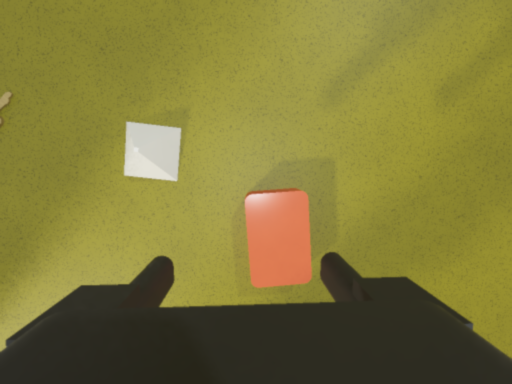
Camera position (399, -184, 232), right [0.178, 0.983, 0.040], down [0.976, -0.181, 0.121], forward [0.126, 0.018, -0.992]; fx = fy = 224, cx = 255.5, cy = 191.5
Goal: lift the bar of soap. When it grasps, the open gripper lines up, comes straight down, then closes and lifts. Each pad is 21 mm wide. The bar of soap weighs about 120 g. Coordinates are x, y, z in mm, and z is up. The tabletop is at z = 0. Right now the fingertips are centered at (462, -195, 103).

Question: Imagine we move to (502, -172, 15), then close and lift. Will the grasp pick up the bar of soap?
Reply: Yes.

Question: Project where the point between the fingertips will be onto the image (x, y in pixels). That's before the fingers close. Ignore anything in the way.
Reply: (276, 262)

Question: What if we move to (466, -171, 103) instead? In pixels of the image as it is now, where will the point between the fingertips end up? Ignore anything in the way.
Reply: (287, 270)

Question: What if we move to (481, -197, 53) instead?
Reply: (249, 263)

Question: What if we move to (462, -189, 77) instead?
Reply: (255, 252)

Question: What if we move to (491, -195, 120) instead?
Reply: (258, 336)

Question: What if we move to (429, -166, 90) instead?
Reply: (283, 205)

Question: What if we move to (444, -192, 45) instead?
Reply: (246, 218)
